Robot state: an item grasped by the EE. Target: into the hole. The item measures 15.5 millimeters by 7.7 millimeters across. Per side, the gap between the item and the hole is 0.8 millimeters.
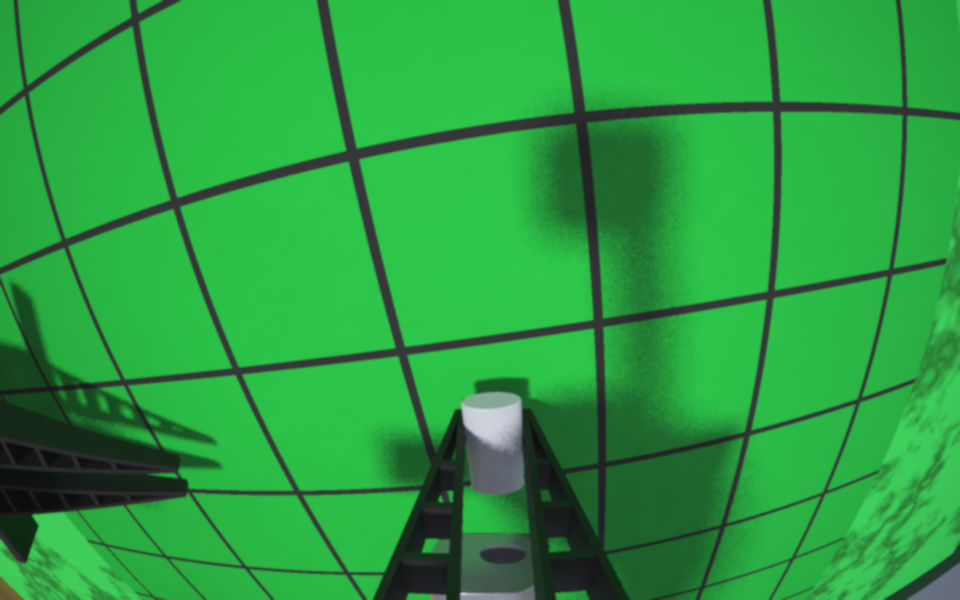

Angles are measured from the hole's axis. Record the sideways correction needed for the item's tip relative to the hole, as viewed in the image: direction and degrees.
Left, 4°
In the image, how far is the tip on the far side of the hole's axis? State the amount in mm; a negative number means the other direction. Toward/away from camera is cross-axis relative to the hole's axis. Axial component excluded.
-4.0
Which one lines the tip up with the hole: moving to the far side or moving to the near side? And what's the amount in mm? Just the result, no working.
far side, 4.0 mm
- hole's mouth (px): (503, 553)
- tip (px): (497, 485)
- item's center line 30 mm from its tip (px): (491, 407)
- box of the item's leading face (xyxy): [472, 476, 523, 495]
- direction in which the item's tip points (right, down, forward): [0.07, 0.91, 0.42]
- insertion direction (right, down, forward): [0.00, 0.91, 0.42]
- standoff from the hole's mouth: 41.9 mm
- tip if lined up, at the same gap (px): (507, 476)
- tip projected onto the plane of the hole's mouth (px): (494, 562)
